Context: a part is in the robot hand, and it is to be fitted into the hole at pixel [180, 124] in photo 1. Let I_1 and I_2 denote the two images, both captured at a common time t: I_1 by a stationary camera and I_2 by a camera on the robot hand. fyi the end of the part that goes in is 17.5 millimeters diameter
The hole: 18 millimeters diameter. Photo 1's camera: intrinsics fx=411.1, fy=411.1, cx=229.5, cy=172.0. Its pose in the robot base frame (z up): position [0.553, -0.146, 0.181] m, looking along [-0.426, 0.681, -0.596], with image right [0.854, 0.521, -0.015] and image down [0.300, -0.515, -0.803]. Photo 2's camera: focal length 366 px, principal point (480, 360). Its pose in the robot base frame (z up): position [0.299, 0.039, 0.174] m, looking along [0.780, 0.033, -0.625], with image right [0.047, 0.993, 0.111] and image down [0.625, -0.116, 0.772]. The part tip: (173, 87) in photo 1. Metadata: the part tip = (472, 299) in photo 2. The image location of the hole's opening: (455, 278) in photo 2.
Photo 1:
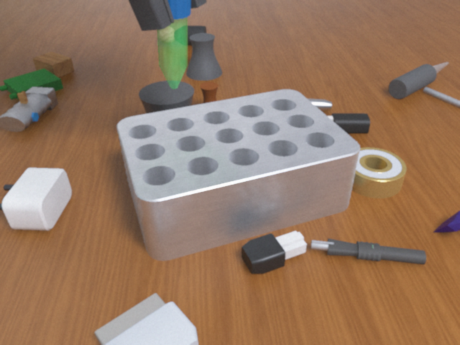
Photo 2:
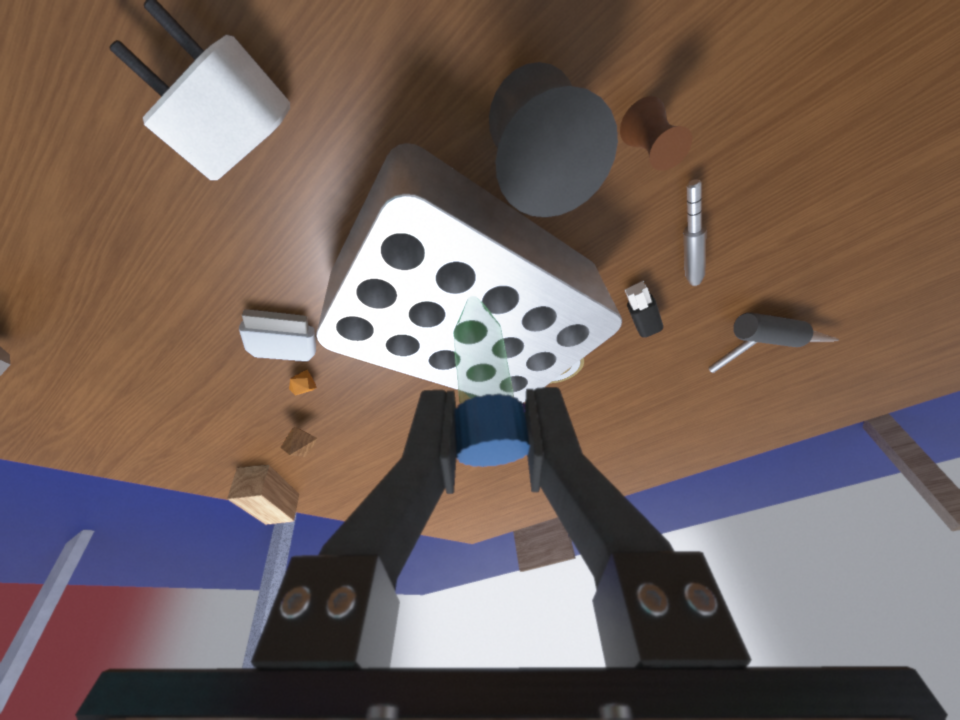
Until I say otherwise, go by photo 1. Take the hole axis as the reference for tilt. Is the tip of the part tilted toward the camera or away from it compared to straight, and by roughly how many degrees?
Away from the camera, 3°
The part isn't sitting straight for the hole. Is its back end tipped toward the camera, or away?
Toward
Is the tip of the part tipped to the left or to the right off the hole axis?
left
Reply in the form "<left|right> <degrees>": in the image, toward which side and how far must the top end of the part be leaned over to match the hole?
left 4
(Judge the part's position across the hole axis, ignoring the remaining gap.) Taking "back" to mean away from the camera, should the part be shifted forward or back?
forward
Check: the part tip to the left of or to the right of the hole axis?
left
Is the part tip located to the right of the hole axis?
no
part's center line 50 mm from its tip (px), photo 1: (171, 7)
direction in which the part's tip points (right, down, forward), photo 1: [-0.06, 0.77, 0.63]
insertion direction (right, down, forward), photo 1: [0.01, 0.80, 0.60]
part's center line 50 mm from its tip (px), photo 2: (489, 419)
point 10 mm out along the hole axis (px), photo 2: (457, 293)
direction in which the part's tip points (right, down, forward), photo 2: [-0.11, -0.83, 0.55]
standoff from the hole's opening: 22.5 mm
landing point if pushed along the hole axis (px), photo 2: (467, 263)
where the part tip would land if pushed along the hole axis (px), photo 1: (177, 118)
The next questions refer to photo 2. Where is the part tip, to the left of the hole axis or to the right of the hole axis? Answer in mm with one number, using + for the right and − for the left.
5.8
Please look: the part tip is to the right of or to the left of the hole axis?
right
